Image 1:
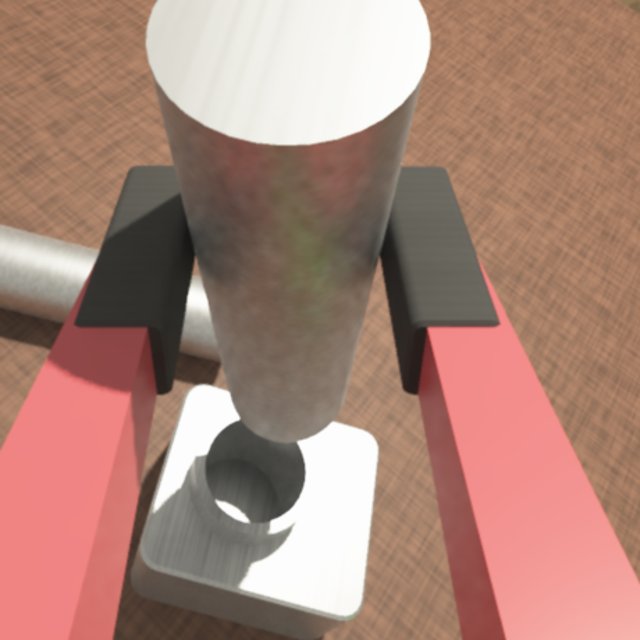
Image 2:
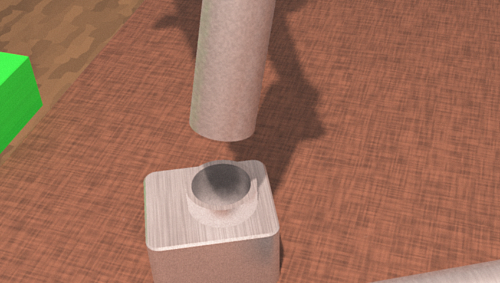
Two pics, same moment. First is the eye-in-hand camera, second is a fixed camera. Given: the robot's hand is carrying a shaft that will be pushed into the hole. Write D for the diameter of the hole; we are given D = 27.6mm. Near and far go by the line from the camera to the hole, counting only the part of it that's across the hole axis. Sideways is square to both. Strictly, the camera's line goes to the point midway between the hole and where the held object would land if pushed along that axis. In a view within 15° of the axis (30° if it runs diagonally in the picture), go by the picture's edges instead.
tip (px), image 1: [287, 381]
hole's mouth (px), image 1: [256, 467]
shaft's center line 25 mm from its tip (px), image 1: [287, 343]
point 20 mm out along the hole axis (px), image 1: [272, 441]
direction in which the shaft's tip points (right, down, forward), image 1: [-0.01, 0.54, 0.84]
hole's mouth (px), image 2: [221, 184]
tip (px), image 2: [222, 124]
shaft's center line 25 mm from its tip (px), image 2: [229, 69]
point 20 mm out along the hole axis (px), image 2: [218, 151]
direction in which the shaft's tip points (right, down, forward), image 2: [-0.14, 0.86, 0.49]
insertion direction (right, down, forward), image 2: [0.03, 0.75, 0.66]
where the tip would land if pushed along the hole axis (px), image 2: [227, 193]
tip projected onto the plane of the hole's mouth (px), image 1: [253, 442]
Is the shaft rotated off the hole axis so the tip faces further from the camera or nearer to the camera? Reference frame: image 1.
further
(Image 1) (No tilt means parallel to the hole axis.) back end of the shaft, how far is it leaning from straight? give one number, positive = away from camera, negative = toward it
-13°
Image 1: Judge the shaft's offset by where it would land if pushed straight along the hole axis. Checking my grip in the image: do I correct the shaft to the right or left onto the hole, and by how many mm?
Right, 4 mm
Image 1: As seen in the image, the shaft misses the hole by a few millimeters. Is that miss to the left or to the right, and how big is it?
To the left, 4 mm
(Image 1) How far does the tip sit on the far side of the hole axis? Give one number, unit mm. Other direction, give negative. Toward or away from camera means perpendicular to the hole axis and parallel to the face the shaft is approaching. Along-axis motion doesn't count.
5
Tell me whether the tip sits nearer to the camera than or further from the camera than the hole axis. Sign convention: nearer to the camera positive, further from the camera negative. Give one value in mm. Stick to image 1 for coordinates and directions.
-5
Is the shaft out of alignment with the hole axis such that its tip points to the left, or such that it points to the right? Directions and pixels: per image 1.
right
